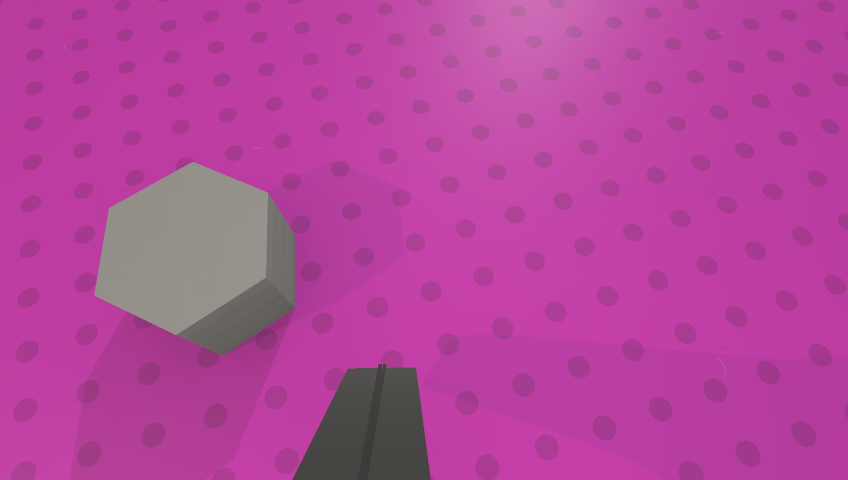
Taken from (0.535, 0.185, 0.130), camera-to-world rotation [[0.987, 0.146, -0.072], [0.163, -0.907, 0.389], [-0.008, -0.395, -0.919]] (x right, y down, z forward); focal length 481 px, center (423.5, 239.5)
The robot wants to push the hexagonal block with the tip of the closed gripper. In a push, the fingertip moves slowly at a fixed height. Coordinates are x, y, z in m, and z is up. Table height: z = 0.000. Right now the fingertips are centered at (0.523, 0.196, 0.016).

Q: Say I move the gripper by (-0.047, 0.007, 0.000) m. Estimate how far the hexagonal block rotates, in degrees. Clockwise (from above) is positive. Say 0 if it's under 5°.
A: 26
